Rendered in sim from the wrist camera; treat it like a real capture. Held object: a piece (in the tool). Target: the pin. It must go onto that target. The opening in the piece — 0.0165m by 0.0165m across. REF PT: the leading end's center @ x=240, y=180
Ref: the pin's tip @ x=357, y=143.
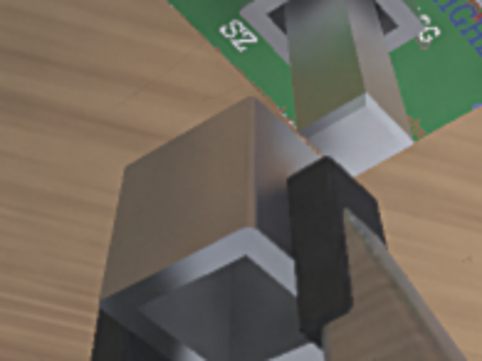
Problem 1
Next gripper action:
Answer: Swing the piece's back end 2° right, pivoting on its leading end. Move the piece 16.6 mm right and 1.8 mm closer to the camera. Then slide it straight on.
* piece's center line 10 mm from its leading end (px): x=238, y=255
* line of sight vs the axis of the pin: 50°
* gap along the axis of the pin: 3.0 mm
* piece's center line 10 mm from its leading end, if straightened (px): x=241, y=254
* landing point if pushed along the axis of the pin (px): x=240, y=160
